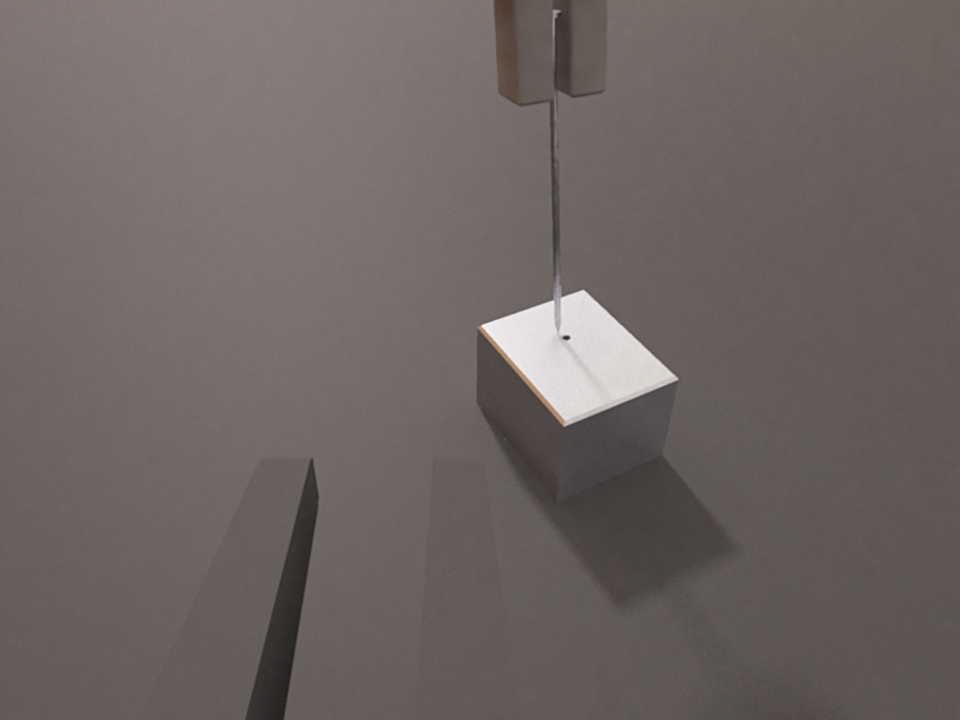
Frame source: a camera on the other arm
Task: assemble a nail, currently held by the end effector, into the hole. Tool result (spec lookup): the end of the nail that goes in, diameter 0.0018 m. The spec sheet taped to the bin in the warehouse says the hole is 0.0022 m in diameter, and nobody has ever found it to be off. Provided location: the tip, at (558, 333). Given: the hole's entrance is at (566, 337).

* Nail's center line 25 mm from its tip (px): (556, 246)
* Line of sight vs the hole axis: 50°
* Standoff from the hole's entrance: 0.2 mm
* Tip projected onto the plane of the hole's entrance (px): (558, 333)
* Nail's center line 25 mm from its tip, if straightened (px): (564, 255)

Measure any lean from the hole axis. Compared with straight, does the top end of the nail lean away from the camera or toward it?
away

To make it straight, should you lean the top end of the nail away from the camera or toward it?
toward

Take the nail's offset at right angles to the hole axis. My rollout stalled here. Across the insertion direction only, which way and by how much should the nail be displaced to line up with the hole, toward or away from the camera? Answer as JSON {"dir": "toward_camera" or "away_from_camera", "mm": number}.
{"dir": "toward_camera", "mm": 1.3}

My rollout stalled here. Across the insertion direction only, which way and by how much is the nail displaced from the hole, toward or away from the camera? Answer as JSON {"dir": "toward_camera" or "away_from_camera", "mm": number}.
{"dir": "away_from_camera", "mm": 1.3}

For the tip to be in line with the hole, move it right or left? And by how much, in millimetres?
2.3 mm right

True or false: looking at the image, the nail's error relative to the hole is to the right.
False

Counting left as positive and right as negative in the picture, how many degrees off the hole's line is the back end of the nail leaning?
5°

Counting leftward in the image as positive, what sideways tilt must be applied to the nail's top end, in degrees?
-5°
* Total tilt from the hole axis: 11°
